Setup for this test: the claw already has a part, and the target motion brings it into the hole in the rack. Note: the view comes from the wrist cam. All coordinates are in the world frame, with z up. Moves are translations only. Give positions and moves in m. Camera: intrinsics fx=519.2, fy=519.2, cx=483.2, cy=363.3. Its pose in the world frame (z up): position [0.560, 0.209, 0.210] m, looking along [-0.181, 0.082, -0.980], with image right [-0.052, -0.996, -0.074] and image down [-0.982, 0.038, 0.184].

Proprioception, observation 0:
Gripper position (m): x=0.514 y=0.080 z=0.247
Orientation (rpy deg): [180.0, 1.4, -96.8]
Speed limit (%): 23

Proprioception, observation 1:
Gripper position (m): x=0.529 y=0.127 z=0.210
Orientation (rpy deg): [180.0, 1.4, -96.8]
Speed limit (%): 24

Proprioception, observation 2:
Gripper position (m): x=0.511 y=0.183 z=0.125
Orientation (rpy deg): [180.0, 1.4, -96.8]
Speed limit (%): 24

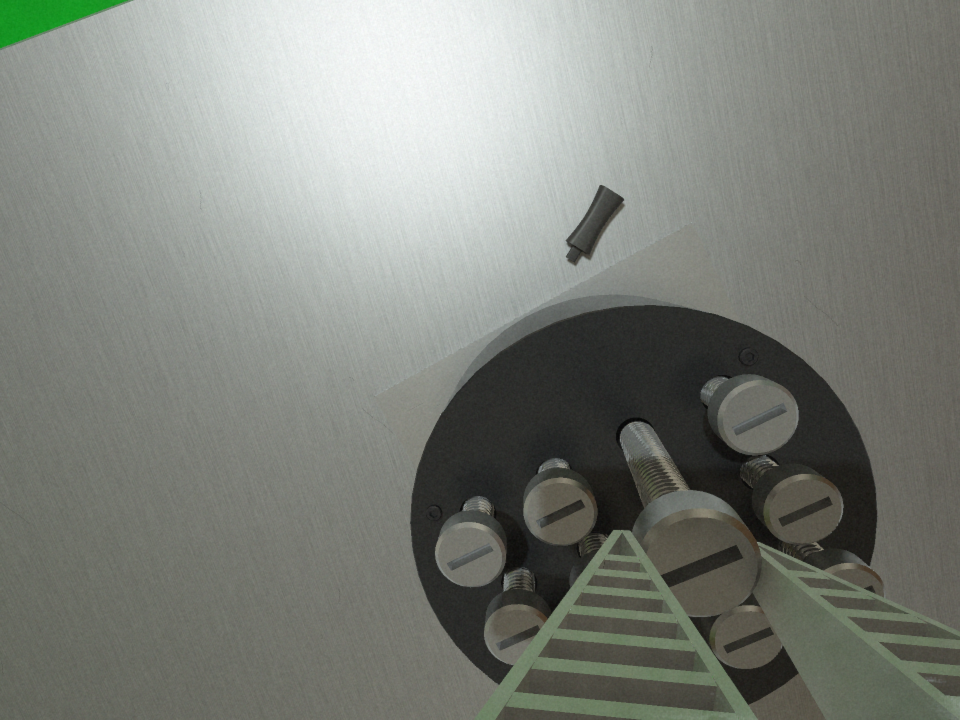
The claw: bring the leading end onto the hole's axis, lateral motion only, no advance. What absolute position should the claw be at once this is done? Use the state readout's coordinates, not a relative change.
x=0.509 y=0.182 z=0.125

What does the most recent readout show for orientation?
[180.0, 1.4, -96.8]

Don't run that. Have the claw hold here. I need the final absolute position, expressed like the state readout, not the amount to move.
x=0.511 y=0.183 z=0.125
